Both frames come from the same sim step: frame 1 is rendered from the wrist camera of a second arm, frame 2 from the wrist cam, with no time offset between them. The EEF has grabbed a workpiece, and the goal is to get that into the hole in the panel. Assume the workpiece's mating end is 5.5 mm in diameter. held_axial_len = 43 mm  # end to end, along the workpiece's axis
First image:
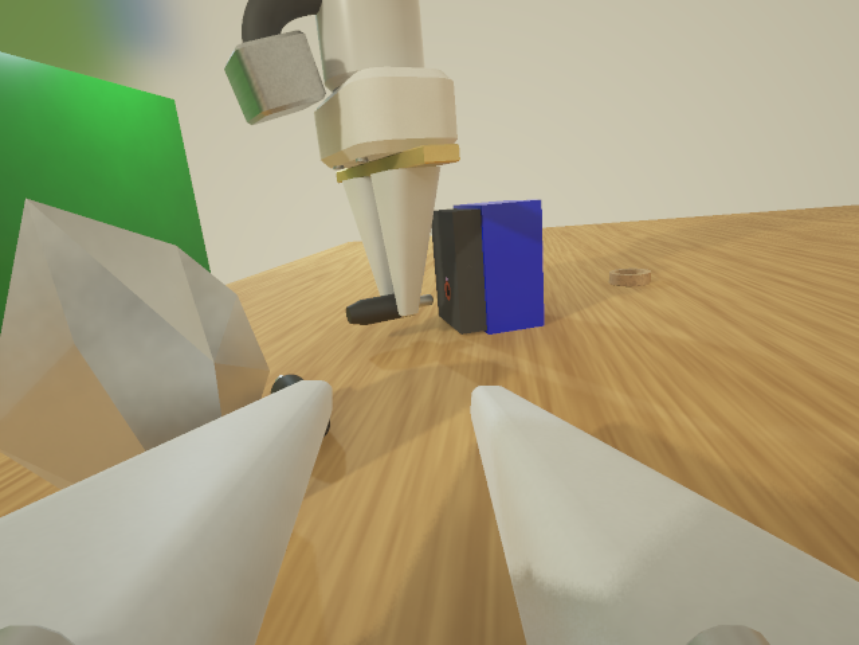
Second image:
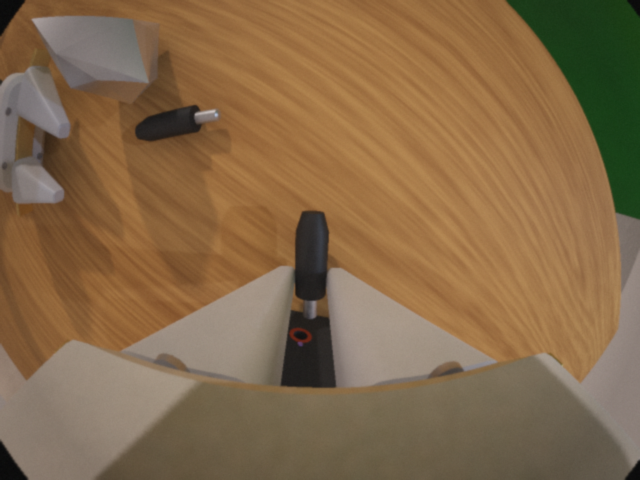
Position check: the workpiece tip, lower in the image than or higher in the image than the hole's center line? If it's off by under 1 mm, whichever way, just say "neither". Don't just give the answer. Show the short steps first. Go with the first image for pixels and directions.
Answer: Leading end at (432, 299), hole at (447, 290)
Gap along the axis ≈ 7.9 mm
Pushed straight in, it lands at (447, 297)
Its miss has a component of 6.2 px down in the image
Scale that way ≈ 2.03 px/mm
Offset = 6.2 / 2.03 = 3.1 mm
So: Lower
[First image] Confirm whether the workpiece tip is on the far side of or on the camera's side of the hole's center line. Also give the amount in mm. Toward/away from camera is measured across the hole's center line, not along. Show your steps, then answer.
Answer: The first image: leading end at (432, 299), hole at (447, 290)
The second image: leading end at (309, 316), hole at (300, 335)
Let g be the gap along the axis, d the offset away from the first image's camera, and s the offset downward in the first image
s ≈ 3.0 mm
In the first image it looks 8.3 mm out along the axis: 0.96 g + 0.26 d = 8.3
In the second image it looks 1.5 mm across the axis (right is positive): 0.95 d - 0.33 s = 1.5
Solving: g = 7.9 mm, d = 2.6 mm
So: Far side, 2.6 mm
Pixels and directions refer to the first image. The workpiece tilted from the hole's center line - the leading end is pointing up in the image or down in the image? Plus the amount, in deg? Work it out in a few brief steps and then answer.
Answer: Leading end at (432, 299)
30 mm back along its center line: (374, 310)
If it were straight, that would be at (371, 307)
The difference has a component of 3.1 px down in the image
At about 2.12 px/mm, that's 3.1 / 2.12 = 1.5 mm
Its tail end leans asin(1.5 / 30) = 3° that way, so its leading end points up in the image
So: Up, 3°
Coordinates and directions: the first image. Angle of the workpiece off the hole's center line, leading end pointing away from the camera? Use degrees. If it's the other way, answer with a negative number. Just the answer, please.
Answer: 12
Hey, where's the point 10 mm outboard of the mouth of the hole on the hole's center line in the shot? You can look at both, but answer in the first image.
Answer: (428, 293)
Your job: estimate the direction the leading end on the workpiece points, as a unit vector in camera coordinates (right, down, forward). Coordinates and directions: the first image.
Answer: [0.89, -0.20, 0.41]
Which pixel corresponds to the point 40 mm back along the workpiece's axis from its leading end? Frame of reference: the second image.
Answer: (312, 219)
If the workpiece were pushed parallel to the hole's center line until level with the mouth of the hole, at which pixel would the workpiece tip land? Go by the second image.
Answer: (305, 331)
